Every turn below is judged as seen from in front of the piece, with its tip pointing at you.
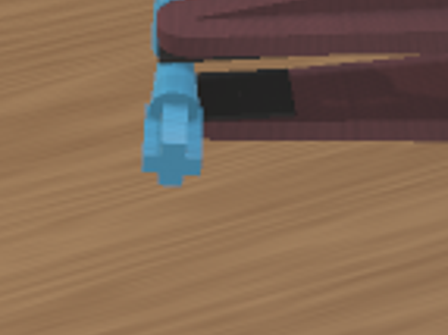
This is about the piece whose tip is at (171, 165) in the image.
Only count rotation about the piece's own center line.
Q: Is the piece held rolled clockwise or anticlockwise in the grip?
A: clockwise
